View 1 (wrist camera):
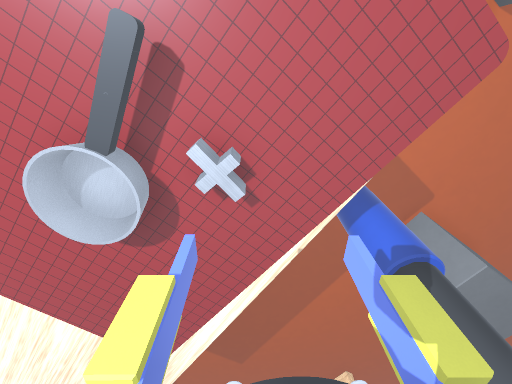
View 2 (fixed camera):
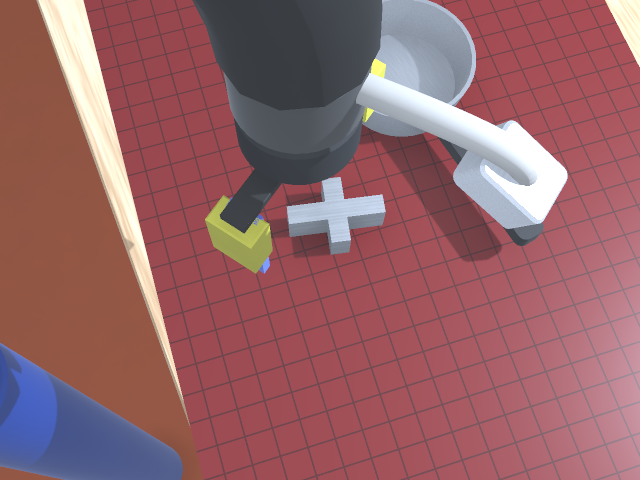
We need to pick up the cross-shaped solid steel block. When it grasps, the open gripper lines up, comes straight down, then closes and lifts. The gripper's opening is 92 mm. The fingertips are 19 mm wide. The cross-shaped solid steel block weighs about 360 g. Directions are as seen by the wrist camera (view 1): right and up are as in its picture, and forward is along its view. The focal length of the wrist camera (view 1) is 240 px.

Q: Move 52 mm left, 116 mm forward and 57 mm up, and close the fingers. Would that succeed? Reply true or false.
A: true
